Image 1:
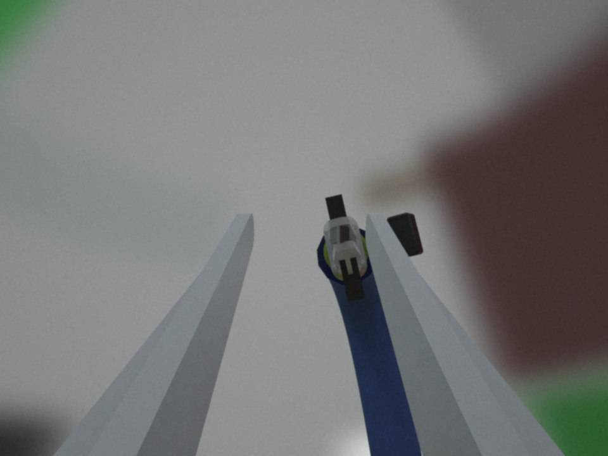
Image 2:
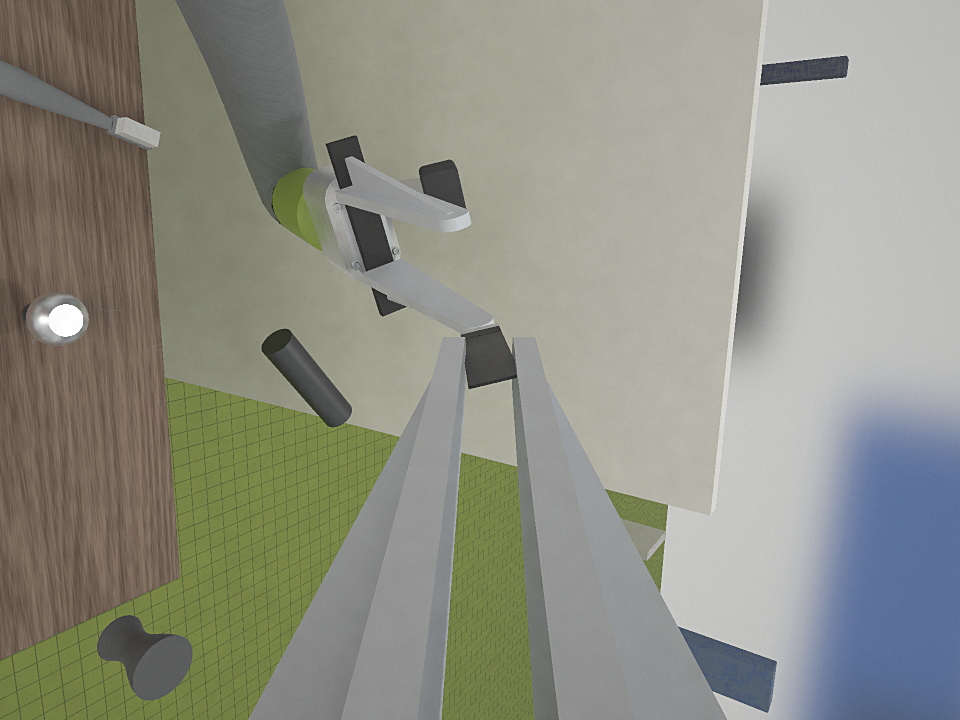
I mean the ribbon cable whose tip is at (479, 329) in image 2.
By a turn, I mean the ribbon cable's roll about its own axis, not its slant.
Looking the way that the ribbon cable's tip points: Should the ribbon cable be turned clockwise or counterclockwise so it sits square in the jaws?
clockwise

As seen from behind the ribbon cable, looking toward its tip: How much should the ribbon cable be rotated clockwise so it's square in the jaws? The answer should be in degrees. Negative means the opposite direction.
13

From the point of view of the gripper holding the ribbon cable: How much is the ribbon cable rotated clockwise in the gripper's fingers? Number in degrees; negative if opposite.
-13
